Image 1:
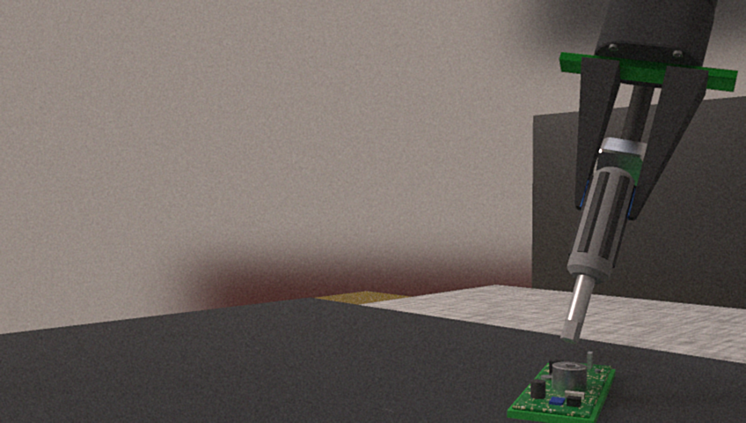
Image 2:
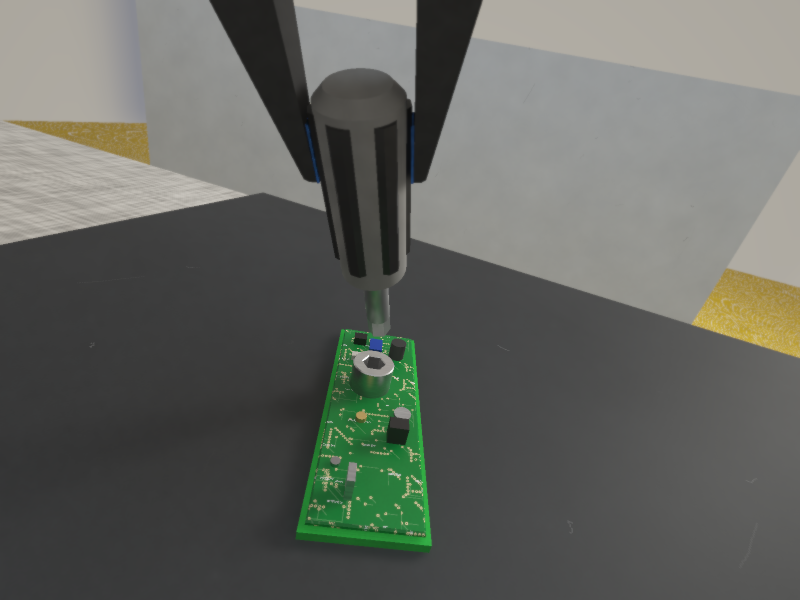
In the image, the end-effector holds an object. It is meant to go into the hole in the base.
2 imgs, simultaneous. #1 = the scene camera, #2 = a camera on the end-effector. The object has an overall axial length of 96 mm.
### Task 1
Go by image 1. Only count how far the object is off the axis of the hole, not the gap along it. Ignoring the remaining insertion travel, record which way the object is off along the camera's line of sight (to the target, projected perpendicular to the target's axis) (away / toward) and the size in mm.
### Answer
Toward, 4.9 mm

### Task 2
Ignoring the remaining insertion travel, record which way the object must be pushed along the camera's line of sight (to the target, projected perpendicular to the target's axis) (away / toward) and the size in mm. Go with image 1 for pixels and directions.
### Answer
Away, 4.9 mm

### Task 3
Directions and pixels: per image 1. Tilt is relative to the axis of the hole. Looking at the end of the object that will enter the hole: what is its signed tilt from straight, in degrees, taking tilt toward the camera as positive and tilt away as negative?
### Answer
22.9°

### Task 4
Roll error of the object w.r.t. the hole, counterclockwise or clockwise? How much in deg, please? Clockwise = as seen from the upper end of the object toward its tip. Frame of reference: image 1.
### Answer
0.0°

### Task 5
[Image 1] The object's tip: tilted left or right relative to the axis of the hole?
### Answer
Left

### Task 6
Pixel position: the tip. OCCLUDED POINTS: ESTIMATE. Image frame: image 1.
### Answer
(568, 341)

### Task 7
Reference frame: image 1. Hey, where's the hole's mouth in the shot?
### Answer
(569, 365)

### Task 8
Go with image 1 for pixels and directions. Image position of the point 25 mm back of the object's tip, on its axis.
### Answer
(581, 295)

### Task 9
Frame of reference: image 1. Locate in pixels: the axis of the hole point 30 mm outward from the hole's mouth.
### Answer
(570, 307)

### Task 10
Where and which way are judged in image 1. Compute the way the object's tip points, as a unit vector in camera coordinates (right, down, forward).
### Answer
[-0.34, 0.90, -0.28]

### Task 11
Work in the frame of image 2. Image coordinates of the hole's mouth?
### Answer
(374, 362)

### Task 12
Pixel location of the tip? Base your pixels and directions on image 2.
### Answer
(379, 329)

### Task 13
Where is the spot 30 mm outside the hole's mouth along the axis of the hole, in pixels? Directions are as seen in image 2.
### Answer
(386, 299)

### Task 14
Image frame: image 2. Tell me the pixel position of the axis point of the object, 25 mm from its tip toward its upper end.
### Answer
(376, 290)

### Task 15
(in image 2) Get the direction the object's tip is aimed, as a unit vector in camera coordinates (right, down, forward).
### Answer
[0.01, 0.62, 0.78]

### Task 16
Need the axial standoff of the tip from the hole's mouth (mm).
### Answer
13.3

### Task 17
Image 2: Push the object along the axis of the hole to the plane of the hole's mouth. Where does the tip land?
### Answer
(374, 355)

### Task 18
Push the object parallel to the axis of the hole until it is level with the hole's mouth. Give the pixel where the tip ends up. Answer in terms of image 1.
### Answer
(568, 367)

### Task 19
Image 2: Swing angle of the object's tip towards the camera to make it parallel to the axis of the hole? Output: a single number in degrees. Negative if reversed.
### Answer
25.3
